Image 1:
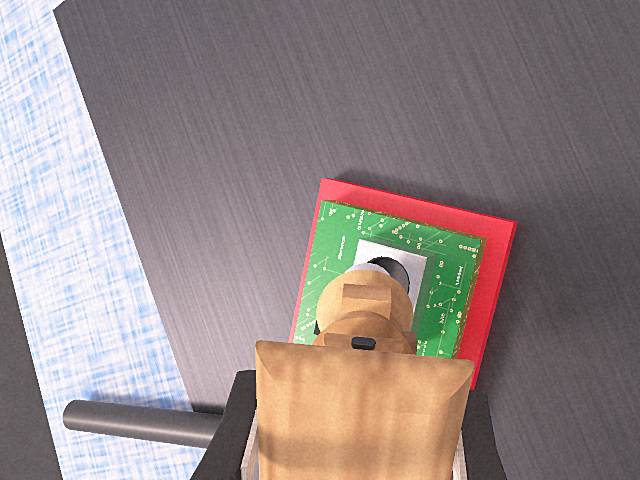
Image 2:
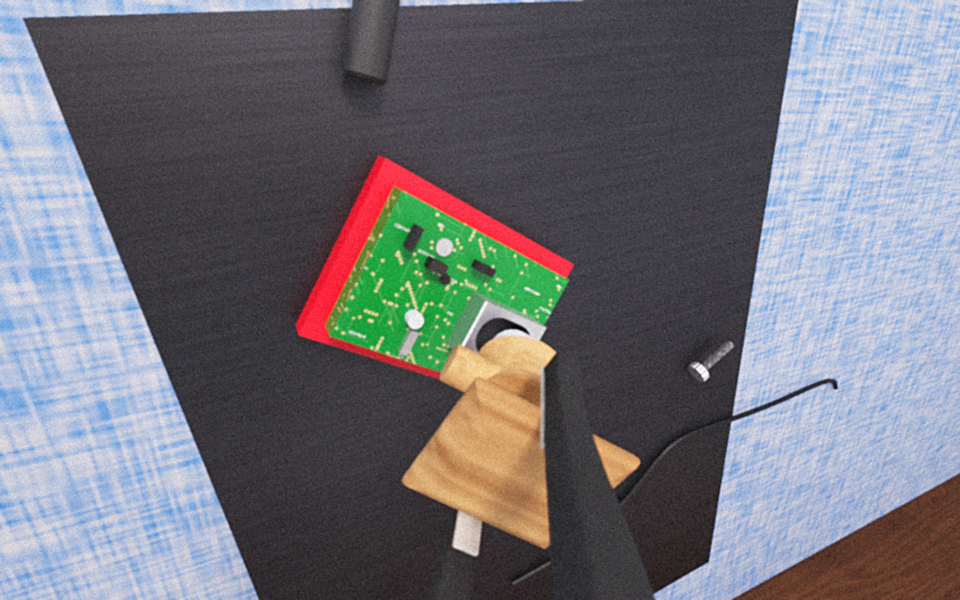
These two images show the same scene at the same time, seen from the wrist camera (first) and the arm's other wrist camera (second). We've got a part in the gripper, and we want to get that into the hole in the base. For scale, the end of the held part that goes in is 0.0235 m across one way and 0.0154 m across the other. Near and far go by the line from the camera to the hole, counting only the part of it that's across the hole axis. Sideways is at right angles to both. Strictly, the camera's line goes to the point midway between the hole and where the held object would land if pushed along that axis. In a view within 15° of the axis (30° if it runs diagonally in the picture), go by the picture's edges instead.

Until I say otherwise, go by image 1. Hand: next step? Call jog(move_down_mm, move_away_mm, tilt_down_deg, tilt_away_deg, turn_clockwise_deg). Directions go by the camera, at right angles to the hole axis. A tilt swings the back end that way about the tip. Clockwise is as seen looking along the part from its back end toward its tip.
jog(2.0, -0.1, -31, 6, 4)
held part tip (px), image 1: (365, 294)
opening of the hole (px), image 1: (380, 295)
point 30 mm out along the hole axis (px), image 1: (342, 311)
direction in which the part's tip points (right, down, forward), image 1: [0.11, -0.50, 0.86]
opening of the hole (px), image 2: (503, 341)
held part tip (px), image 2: (521, 351)
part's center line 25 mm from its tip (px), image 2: (519, 397)
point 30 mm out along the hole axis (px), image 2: (545, 379)
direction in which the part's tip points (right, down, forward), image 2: [0.11, -0.50, 0.86]
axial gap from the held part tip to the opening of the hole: 10.5 mm
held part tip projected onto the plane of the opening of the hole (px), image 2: (508, 339)
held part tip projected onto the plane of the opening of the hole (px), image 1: (378, 289)
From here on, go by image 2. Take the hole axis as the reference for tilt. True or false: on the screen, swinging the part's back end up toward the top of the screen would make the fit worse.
False
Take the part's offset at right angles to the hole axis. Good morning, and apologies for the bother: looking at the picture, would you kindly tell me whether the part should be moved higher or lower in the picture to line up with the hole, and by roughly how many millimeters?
Lower, by 1.6 mm
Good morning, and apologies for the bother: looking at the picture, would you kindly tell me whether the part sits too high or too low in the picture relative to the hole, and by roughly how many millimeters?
Too high, by 1.6 mm
